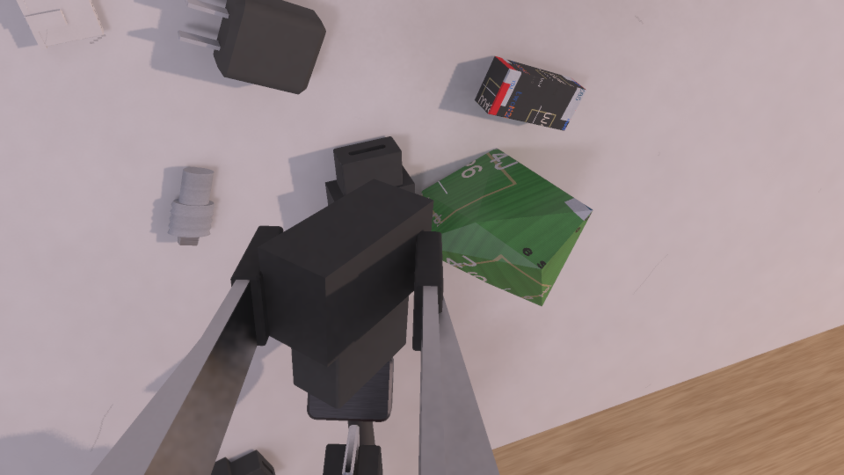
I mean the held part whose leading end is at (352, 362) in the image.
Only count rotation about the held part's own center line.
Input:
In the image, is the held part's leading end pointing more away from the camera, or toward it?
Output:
away
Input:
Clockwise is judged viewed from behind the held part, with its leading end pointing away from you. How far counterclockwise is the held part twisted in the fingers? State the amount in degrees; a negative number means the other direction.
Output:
-32
